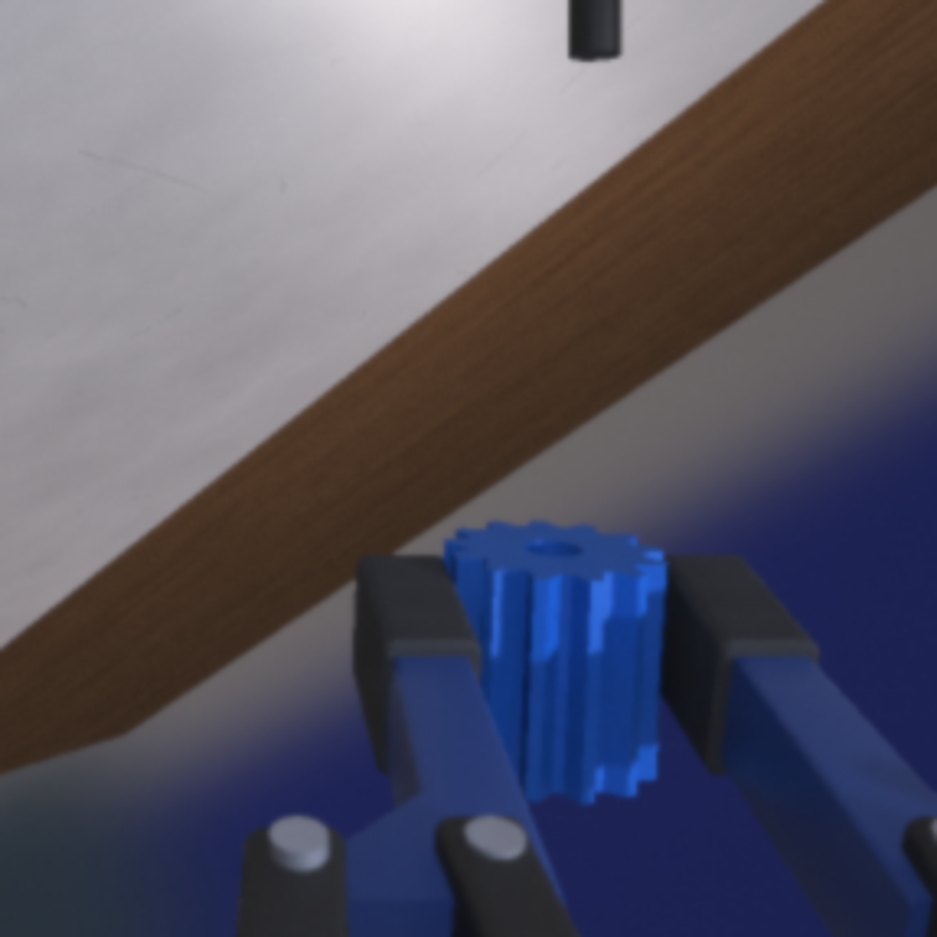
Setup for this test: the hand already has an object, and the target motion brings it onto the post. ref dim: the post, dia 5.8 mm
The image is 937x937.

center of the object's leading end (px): [553, 548]
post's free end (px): [595, 55]
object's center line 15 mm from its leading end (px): [547, 679]
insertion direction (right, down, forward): [0.00, -1.00, 0.04]
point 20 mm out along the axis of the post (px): [597, 235]
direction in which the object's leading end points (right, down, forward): [0.01, -0.99, -0.13]
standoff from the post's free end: 54.4 mm
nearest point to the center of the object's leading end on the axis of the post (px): [601, 548]
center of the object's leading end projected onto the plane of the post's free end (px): [547, 55]

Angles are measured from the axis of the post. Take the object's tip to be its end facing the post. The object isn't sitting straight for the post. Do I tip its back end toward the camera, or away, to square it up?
Toward

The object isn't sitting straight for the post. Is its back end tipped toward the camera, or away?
Away

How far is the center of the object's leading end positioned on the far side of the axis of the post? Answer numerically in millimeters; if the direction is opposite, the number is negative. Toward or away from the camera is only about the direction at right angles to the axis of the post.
-1.5
